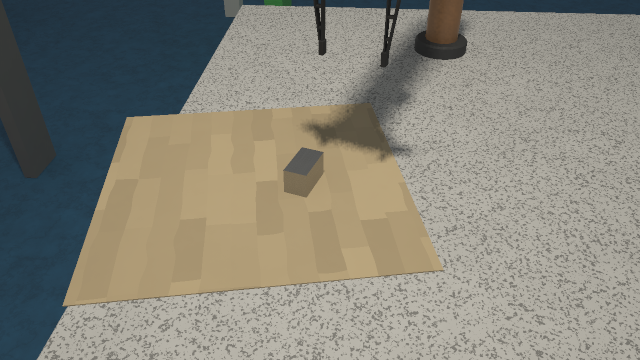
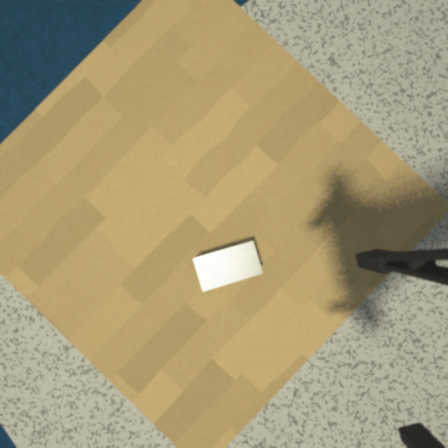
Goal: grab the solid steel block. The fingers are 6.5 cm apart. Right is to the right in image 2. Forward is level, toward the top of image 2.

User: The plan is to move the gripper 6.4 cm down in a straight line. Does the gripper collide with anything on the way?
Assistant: No.
